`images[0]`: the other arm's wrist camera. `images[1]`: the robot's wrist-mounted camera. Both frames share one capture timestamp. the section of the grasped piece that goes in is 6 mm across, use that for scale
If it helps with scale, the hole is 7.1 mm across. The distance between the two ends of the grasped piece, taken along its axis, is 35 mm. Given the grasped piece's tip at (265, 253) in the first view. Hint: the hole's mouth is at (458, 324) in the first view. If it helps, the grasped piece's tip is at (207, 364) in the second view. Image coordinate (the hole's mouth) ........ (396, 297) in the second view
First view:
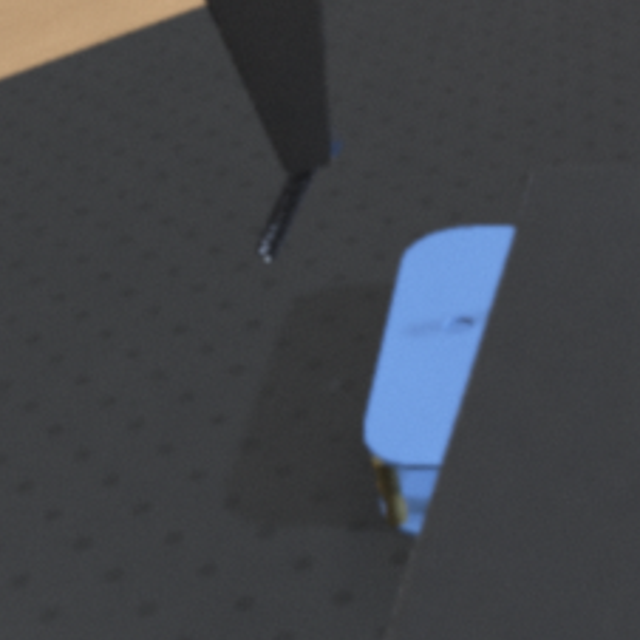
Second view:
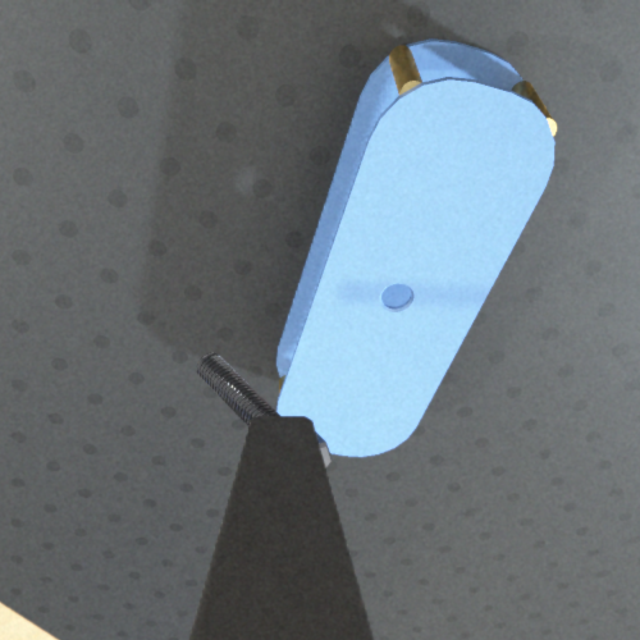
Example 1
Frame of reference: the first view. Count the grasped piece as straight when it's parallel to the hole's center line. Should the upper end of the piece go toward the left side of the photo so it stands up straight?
Yes
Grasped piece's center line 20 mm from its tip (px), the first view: (297, 184)
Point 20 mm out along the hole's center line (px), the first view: (446, 259)
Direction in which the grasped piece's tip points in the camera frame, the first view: [-0.48, 0.79, 0.39]
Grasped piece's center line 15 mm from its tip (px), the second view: (248, 404)
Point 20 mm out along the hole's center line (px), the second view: (407, 350)
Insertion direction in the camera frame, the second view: [-0.01, -0.72, 0.69]
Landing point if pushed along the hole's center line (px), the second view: (215, 283)
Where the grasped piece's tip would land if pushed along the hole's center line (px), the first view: (292, 351)
